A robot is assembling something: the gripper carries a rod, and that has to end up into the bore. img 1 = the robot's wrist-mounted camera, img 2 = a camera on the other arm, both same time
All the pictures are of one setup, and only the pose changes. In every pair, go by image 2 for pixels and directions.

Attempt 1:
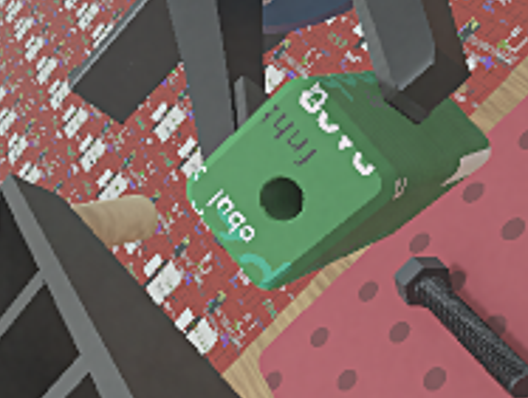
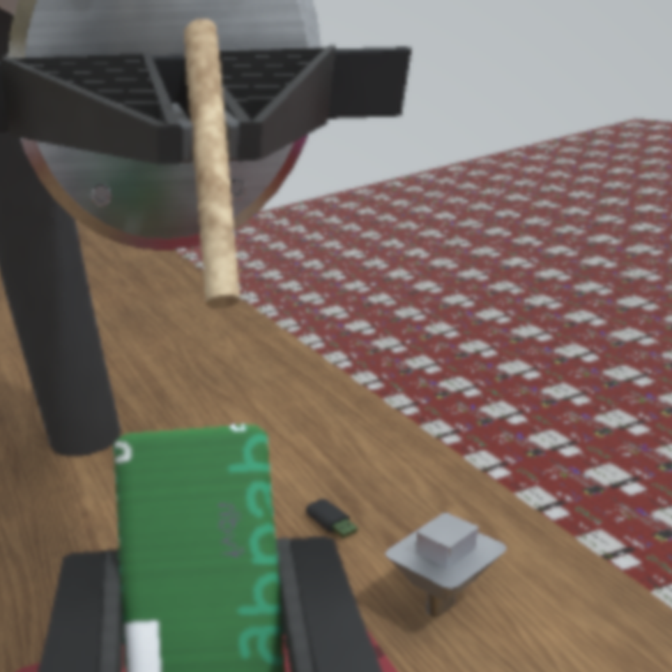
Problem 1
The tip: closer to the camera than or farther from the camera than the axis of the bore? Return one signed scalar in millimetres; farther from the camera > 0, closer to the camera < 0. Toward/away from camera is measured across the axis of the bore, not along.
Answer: -4.8

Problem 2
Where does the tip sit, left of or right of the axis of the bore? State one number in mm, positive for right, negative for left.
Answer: 5.5

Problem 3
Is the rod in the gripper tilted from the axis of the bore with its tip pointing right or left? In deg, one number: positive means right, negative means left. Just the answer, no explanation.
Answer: 1

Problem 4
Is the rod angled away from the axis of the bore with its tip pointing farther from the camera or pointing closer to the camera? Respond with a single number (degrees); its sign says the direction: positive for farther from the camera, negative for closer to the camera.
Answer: 2
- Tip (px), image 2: (223, 301)
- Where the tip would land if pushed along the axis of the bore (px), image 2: (232, 432)

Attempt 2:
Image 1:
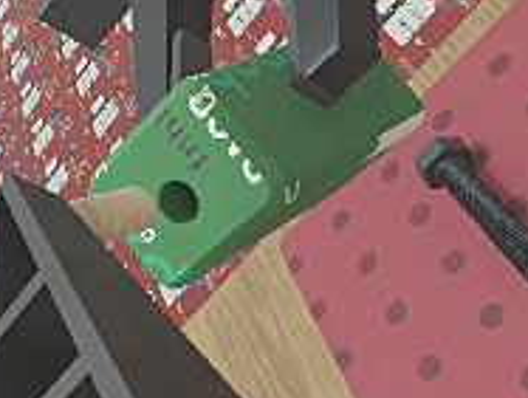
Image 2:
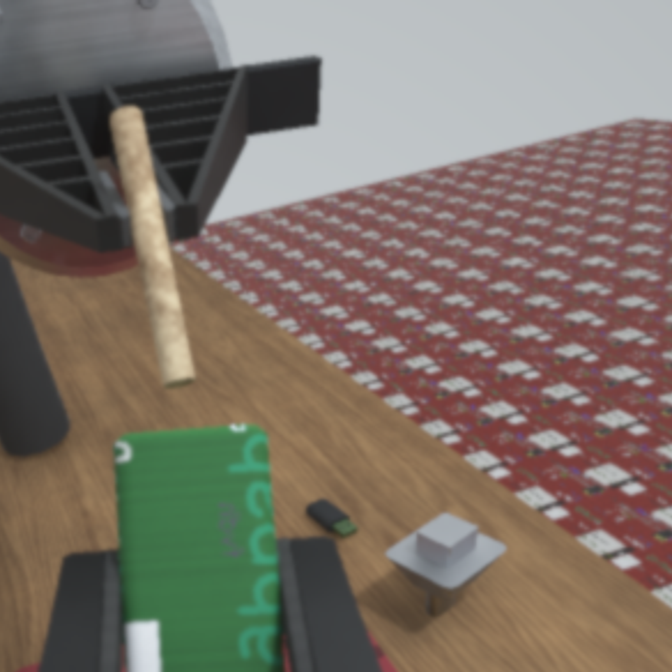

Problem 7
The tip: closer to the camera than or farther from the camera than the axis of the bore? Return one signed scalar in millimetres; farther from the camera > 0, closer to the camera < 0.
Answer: -1.0

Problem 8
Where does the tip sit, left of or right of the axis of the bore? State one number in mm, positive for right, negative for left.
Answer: -1.6

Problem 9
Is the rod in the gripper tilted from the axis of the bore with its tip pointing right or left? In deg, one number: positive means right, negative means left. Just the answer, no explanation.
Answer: 8

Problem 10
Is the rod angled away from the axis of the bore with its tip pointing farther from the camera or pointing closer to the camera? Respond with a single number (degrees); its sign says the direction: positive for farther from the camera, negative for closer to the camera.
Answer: 4
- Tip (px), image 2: (179, 383)
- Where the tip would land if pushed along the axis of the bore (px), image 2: (183, 443)

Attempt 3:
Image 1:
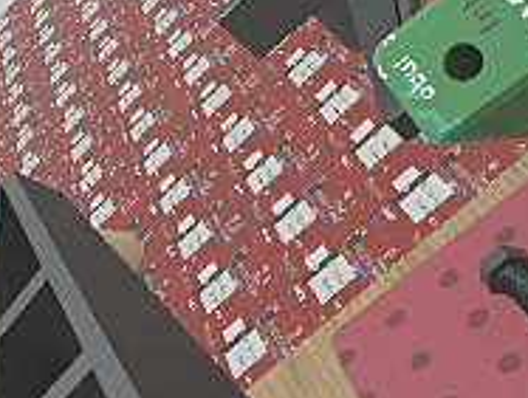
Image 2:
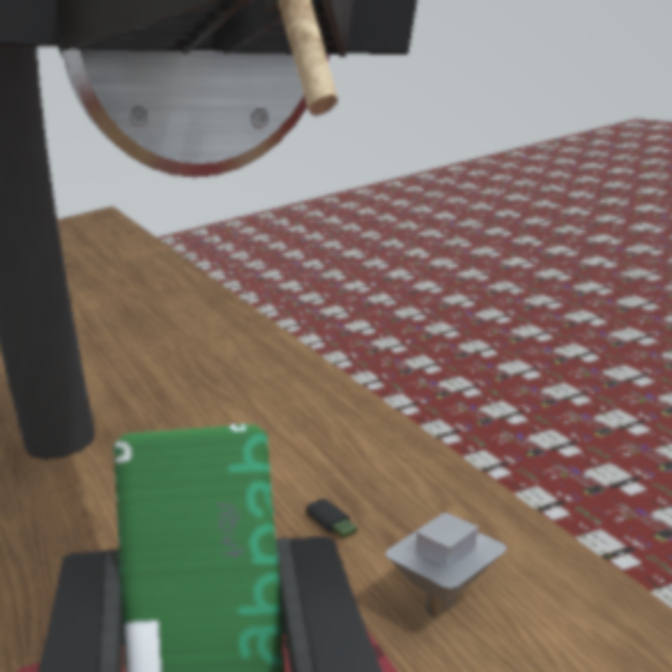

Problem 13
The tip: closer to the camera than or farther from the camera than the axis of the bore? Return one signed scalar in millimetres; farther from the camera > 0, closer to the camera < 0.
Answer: 10.6

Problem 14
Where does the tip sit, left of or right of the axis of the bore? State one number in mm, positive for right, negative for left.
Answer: 23.6

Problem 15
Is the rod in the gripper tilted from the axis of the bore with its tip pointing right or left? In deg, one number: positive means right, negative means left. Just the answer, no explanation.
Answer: 10

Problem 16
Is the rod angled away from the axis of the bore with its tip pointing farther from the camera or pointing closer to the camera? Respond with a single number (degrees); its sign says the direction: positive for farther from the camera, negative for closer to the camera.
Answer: 3
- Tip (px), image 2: (323, 105)
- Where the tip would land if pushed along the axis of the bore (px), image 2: (354, 444)

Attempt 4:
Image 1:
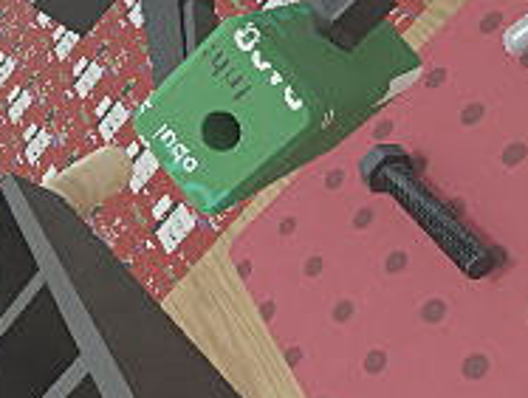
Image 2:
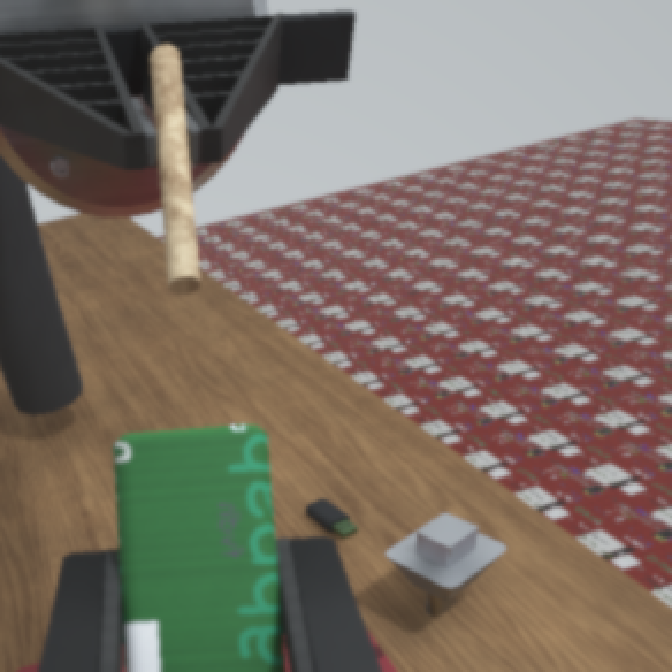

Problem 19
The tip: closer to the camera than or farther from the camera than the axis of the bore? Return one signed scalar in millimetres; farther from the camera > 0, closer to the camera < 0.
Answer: -1.1

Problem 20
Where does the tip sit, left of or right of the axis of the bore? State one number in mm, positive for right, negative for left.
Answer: 0.1

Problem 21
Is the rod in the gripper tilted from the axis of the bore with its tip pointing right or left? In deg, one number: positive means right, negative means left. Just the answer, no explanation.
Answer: 1

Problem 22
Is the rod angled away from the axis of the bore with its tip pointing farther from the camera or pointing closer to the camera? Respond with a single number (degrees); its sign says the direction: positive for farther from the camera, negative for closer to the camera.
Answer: -6
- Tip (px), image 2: (184, 285)
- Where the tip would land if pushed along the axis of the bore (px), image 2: (195, 442)
